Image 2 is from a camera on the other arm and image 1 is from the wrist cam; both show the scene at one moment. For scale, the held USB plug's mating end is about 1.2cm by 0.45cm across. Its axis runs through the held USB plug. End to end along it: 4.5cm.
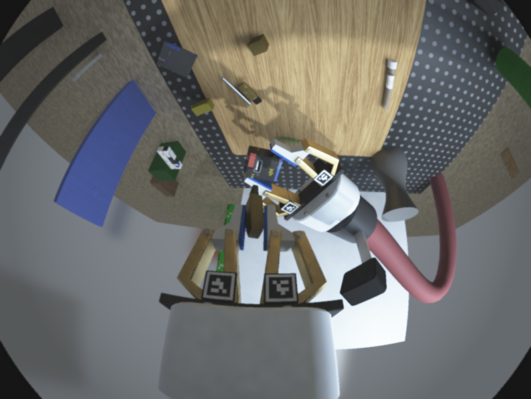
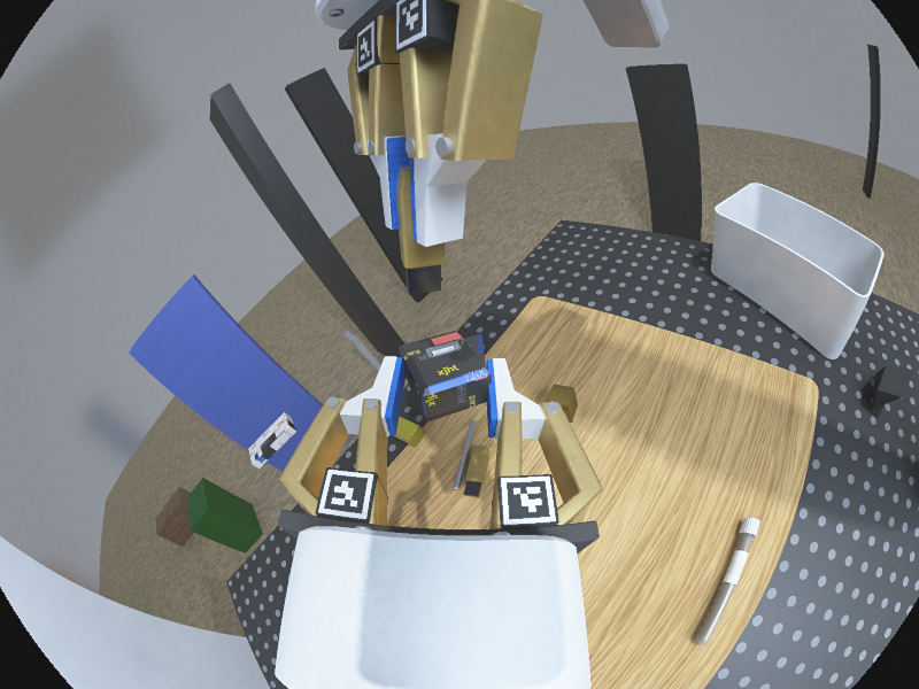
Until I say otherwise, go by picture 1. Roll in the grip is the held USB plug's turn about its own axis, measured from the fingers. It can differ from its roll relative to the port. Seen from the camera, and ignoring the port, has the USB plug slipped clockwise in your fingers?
Yes

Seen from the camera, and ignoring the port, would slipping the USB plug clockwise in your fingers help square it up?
No

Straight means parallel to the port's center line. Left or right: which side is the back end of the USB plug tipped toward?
Right

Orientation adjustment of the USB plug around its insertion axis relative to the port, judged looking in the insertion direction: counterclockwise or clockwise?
counterclockwise

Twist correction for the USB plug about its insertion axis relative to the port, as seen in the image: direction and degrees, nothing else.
counterclockwise 7.1°

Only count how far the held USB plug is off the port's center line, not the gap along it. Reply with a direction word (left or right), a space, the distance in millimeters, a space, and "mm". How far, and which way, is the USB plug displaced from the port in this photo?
left 1.3 mm

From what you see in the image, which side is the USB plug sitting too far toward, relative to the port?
The left

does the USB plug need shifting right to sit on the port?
yes

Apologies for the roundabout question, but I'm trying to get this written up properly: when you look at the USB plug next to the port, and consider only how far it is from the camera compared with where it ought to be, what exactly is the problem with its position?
It's too far from the camera

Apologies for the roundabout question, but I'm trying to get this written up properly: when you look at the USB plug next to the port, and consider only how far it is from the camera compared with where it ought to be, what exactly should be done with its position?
Move it closer to the camera
